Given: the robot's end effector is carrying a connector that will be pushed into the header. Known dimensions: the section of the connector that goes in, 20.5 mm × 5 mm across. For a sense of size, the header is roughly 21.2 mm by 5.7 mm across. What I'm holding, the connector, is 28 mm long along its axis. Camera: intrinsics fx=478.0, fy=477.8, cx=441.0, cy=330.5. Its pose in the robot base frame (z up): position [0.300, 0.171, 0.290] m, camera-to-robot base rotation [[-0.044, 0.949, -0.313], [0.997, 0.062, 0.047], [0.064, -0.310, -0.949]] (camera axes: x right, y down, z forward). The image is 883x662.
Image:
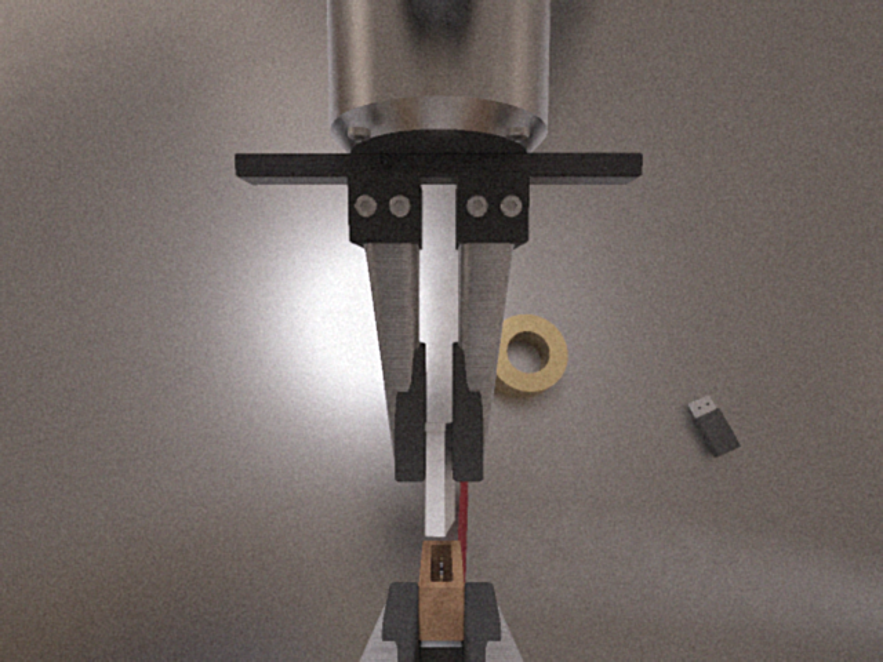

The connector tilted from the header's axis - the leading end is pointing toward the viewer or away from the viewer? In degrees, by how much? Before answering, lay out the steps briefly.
Leading end at (441, 527)
20 mm back along its center line: (441, 452)
If it were straight, that would be at (441, 454)
The difference has a component of 2.5 px away from the viewer
At about 0.85 px/mm, that's 2.5 / 0.85 = 2.9 mm
Its tail end leans asin(2.9 / 20) = 8° that way, so its leading end points toward the viewer
Answer: Toward, 8°
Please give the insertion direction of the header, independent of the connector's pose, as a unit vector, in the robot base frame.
[0.95, 0.06, -0.29]
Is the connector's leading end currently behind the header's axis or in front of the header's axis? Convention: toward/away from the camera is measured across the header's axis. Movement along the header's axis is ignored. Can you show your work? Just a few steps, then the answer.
Leading end at (441, 527), header at (441, 561)
Gap along the axis ≈ 6.9 mm
Pushed straight in, it lands at (441, 553)
Its miss has a component of 8.2 px away from the viewer
Scale that way ≈ 1.69 px/mm
Offset = 8.2 / 1.69 = 4.9 mm
Answer: Behind
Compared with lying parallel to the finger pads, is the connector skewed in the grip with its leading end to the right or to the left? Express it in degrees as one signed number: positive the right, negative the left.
0
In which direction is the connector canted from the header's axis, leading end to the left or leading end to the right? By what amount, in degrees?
0°
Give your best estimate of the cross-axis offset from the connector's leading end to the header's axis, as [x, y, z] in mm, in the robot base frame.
[1.4, -0.2, 4.7]
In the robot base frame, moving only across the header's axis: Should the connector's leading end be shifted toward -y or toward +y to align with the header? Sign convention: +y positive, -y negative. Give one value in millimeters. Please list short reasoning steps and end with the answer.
Move to the right ≈ 0.1 mm, along [-0.04, 1.00, 0.06]
Move away from the viewer ≈ -4.9 mm, along [-0.29, 0.05, -0.95]
y: 0.1 × 1.0 + -4.9 × 0.05 = -0.1 mm
Answer: -0.1
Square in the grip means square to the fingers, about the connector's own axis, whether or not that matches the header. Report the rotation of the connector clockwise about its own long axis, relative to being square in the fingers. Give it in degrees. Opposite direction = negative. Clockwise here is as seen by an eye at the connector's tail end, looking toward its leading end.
9
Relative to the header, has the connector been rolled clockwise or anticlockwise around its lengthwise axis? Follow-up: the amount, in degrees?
Clockwise, 9°
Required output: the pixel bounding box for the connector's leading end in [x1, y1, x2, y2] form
[425, 519, 455, 537]
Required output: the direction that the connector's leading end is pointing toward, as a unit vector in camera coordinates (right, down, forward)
[0.00, 0.99, -0.17]
